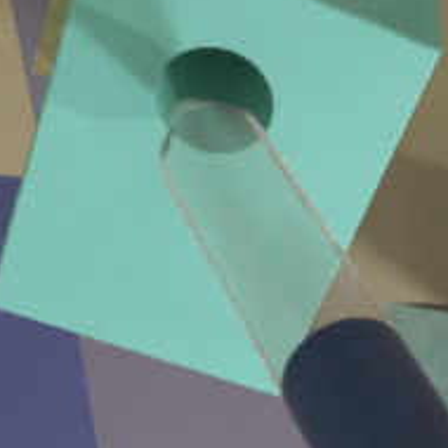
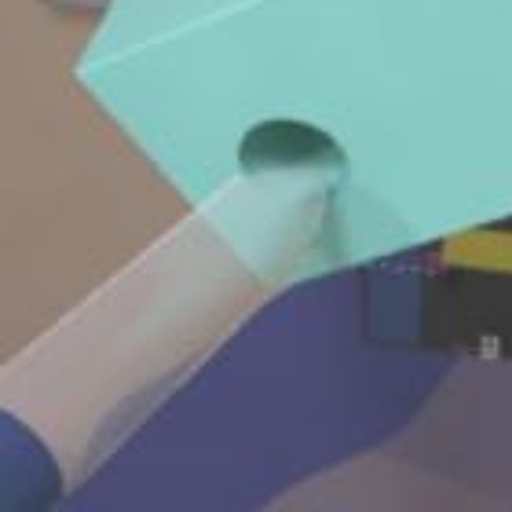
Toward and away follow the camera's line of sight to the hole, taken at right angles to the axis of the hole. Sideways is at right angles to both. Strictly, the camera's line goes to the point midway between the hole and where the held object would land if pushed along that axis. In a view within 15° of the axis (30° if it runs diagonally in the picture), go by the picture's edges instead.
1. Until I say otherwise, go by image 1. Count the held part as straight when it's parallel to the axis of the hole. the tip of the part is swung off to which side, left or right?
left
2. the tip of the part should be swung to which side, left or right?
right
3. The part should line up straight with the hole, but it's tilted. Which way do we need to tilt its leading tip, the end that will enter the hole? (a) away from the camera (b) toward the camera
b
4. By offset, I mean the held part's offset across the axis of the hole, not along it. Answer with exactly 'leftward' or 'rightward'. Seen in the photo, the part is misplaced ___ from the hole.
leftward
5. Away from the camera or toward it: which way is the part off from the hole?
away
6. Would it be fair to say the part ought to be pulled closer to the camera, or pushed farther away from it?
pulled
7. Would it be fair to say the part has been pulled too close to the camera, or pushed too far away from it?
pushed
